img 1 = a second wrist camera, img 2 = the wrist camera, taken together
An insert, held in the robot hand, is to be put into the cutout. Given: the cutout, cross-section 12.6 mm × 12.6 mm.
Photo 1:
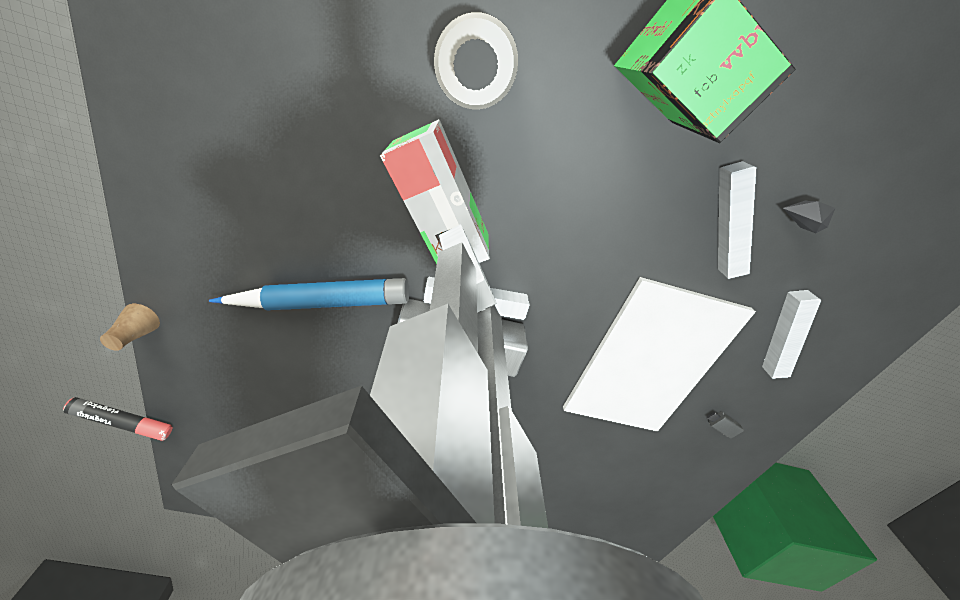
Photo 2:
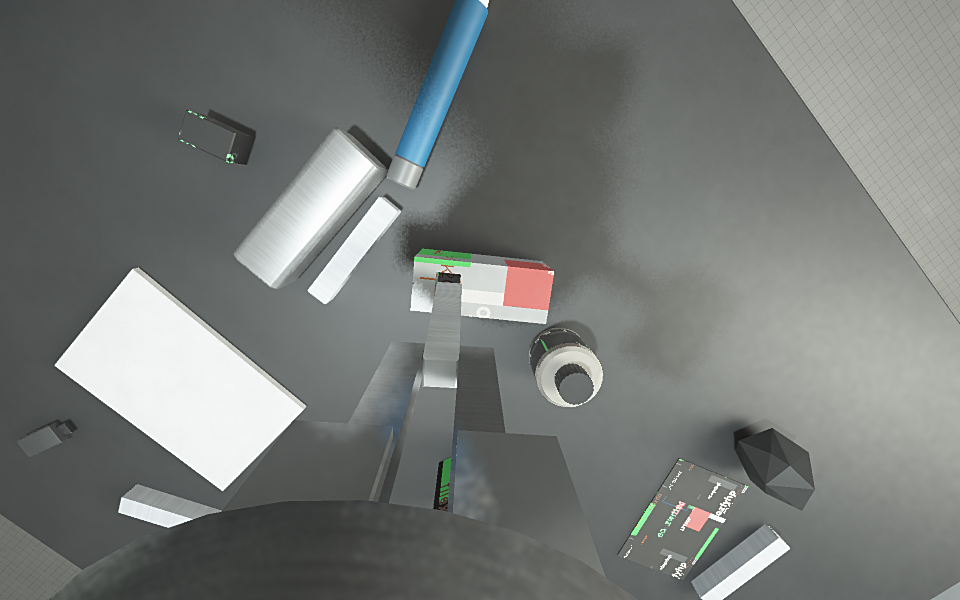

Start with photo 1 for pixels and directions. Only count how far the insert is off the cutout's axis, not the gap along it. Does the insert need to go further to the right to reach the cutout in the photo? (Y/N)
N
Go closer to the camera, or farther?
Farther.
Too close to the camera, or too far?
Too close.
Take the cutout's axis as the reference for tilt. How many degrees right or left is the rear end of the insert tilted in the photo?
9° right.
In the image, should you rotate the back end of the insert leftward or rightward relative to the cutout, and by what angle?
Leftward, 9°
